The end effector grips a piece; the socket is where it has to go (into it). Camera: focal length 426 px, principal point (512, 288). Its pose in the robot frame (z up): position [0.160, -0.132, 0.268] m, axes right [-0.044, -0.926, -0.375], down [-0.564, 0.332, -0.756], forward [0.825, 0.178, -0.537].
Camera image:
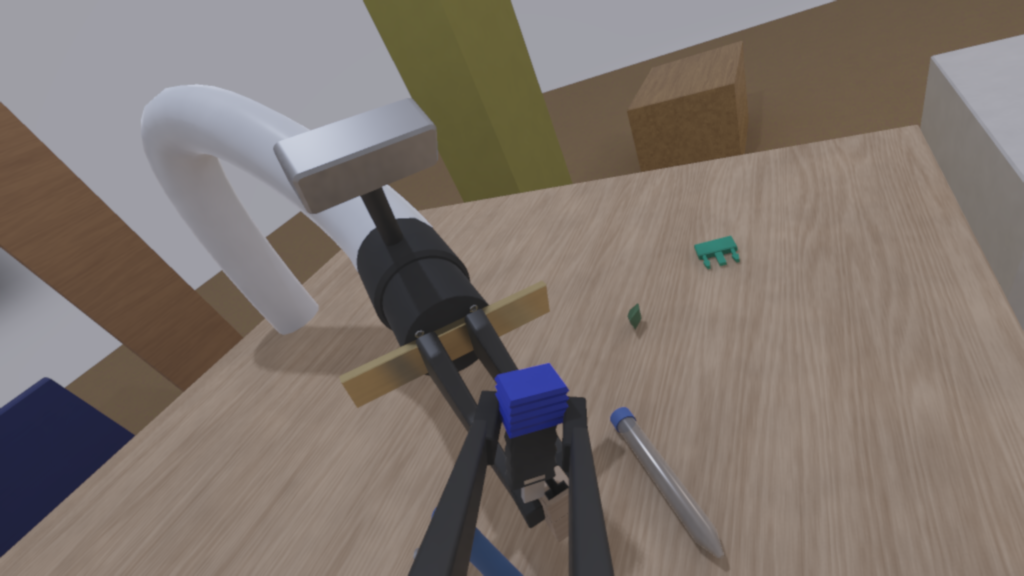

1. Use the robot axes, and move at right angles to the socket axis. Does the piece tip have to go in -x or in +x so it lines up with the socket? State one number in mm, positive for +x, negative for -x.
2.2
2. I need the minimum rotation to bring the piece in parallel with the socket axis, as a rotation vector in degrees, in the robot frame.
[-13, -3, 1]
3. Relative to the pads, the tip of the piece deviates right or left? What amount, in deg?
0 degrees
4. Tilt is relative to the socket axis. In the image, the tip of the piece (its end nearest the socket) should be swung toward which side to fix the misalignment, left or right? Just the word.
right
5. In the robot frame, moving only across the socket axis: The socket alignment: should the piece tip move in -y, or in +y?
-y
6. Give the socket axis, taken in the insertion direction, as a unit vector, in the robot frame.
[-0.09, 0.15, -0.98]
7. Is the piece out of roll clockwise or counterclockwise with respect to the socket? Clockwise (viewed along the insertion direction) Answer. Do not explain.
Clockwise
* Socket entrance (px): (552, 485)
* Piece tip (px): (530, 491)
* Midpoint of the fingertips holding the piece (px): (532, 406)
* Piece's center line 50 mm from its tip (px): (531, 388)
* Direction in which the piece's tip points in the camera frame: [0.01, 0.89, 0.45]
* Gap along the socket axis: 1.6 mm
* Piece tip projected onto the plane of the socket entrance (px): (531, 494)
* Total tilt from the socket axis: 13 degrees
